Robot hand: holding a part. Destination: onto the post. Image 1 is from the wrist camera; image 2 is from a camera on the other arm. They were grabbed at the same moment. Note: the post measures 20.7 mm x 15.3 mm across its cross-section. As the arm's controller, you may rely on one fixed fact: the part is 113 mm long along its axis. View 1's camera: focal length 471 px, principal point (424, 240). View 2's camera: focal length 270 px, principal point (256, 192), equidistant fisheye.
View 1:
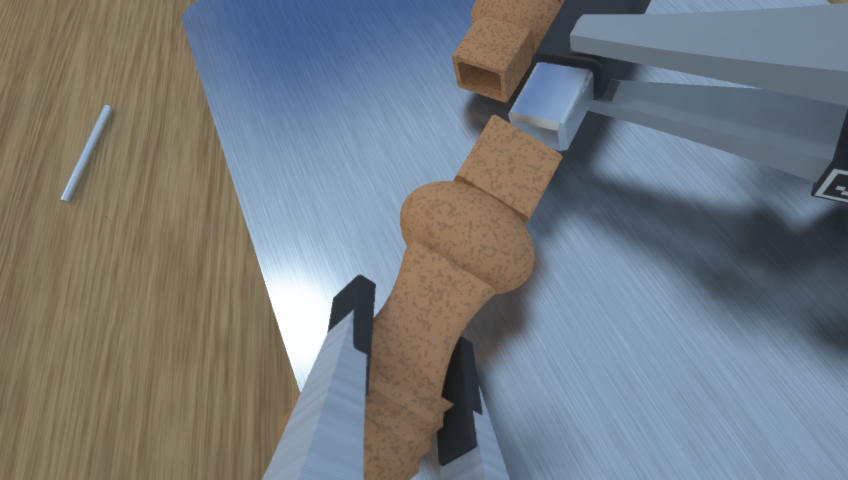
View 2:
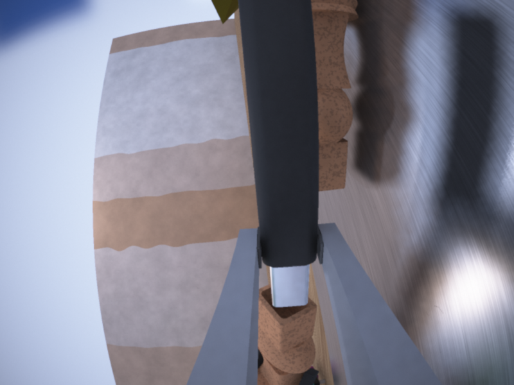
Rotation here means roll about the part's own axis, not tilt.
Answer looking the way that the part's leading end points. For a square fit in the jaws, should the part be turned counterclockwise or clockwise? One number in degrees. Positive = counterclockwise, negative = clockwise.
-24.8
